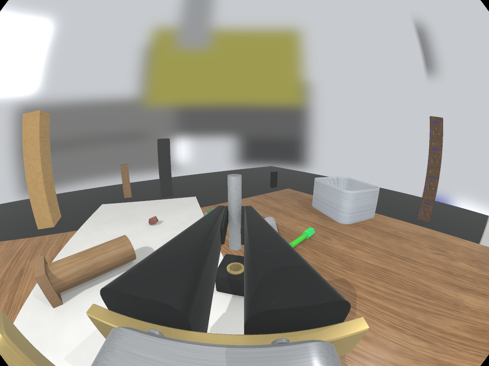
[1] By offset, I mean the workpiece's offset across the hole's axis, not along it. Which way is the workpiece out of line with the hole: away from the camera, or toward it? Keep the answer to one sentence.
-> It is out of line away from the camera.
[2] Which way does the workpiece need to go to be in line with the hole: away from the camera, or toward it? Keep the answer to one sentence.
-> It needs to go toward the camera.
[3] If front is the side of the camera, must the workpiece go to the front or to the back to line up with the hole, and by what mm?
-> To the front, 5 mm.
